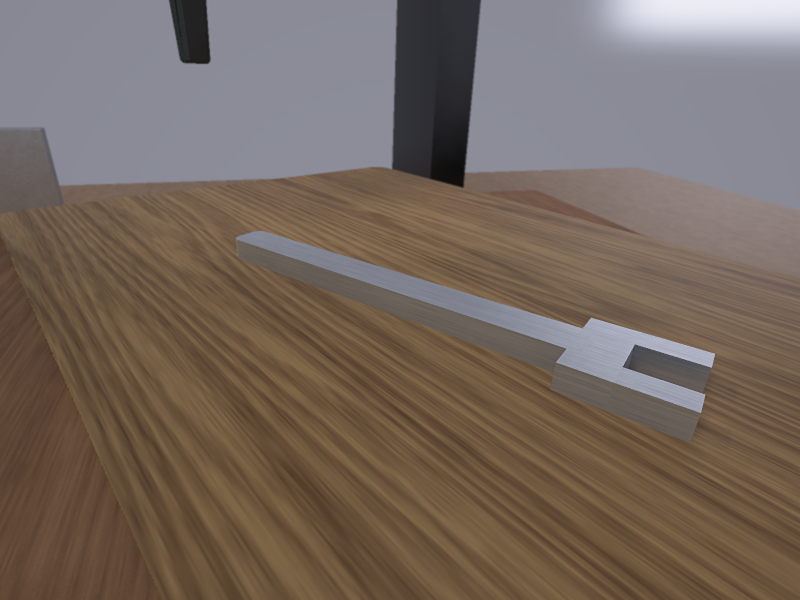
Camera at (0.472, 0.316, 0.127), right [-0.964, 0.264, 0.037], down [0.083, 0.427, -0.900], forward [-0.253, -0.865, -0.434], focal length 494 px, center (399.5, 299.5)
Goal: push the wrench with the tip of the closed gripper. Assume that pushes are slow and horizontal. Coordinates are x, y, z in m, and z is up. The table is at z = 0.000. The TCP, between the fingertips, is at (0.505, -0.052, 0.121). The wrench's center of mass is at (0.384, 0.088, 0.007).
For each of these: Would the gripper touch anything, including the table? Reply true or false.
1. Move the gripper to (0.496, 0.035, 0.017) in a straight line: false
